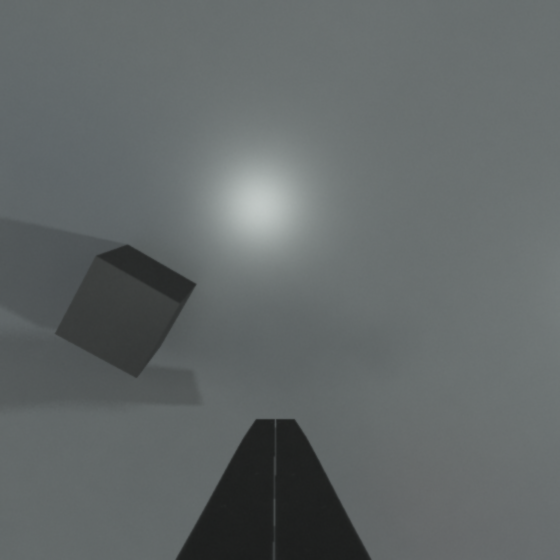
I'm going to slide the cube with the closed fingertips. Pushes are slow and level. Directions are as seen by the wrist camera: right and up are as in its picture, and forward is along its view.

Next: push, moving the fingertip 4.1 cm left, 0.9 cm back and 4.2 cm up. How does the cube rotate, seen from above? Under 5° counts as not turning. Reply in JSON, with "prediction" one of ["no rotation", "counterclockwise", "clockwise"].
{"prediction": "counterclockwise"}
